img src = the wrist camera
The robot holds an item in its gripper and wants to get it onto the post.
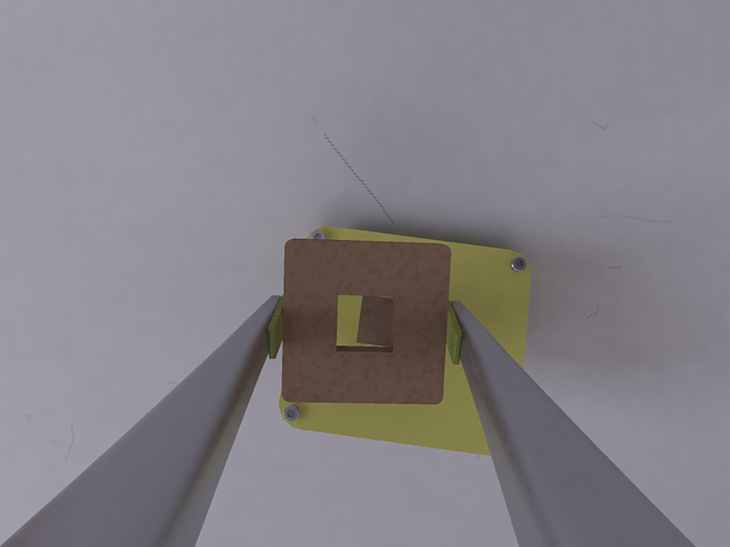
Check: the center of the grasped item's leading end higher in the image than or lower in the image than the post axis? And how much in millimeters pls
0 mm
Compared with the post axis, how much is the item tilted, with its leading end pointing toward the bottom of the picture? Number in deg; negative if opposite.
-15
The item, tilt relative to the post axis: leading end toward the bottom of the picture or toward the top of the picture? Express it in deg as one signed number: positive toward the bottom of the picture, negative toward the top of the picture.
-15
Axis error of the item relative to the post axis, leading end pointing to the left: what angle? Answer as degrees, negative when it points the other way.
3
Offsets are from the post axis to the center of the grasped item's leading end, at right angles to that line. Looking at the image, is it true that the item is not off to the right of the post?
Yes
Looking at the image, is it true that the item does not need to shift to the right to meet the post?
No
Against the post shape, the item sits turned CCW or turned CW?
CCW
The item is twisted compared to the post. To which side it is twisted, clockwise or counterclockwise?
Counterclockwise
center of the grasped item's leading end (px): (364, 319)
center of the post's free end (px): (383, 321)
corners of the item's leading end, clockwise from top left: (287, 238), (446, 243), (438, 397), (283, 394)
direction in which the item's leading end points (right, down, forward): [-0.05, -0.11, 0.99]
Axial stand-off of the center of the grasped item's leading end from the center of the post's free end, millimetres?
Can't tell exactly from nearly end-on: about 7 to 25 mm. A look from the side would help.
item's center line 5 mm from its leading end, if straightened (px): (364, 318)
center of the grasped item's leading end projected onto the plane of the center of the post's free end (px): (364, 322)
